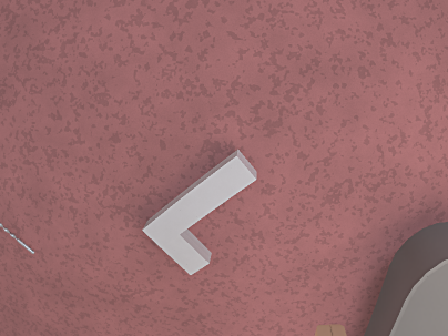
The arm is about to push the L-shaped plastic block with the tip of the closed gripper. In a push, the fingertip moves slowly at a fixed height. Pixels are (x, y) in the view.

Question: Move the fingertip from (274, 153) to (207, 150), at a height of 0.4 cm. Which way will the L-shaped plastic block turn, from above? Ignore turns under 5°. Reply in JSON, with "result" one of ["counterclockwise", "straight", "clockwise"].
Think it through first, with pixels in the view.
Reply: In the view, it goes mostly left.
The center of mass is at (193, 215).
The push's line passes above the center of mass.
Pushing left, above the center of mass, turns it counterclockwise.
Answer: {"result": "counterclockwise"}
